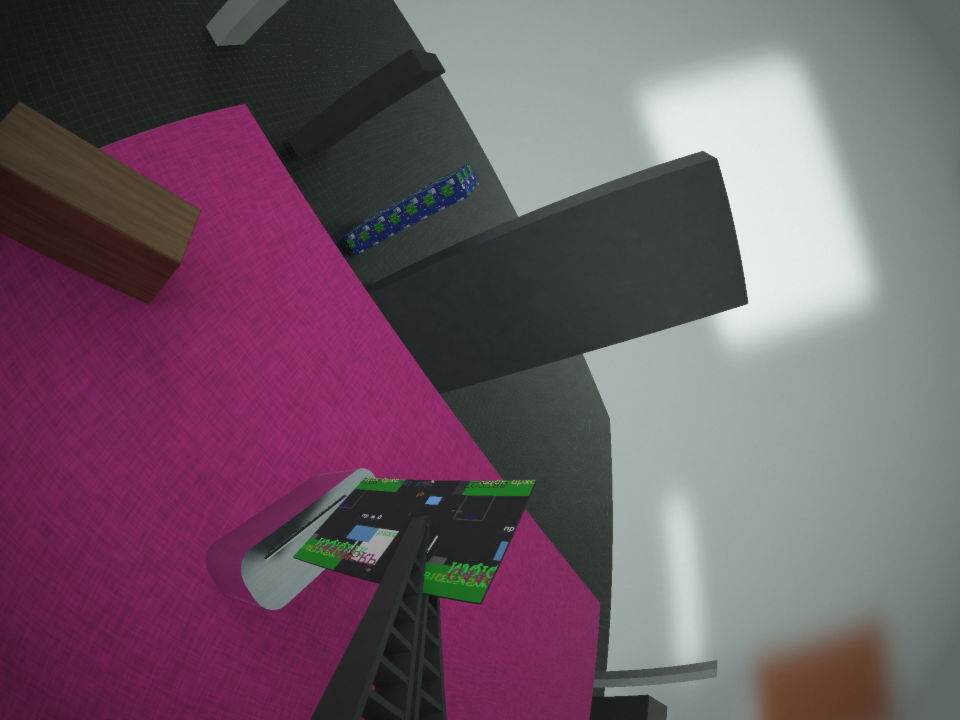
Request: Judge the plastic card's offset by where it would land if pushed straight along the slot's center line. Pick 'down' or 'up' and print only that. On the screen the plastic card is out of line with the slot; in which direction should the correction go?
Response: down
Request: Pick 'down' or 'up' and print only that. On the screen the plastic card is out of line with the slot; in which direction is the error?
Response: up
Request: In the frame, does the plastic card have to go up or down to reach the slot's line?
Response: It has to go down in the frame.
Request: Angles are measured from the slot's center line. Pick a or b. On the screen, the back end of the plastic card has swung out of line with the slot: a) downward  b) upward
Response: a
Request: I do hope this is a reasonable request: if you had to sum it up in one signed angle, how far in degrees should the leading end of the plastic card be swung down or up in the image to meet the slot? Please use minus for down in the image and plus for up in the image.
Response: -7°
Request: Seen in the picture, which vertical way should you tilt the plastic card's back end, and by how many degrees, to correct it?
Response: Up, 7°
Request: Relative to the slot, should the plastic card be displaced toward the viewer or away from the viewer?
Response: Toward the viewer
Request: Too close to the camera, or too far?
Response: Too far.
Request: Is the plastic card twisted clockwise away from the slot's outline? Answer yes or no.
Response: No
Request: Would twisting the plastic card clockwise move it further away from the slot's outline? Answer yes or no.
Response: No
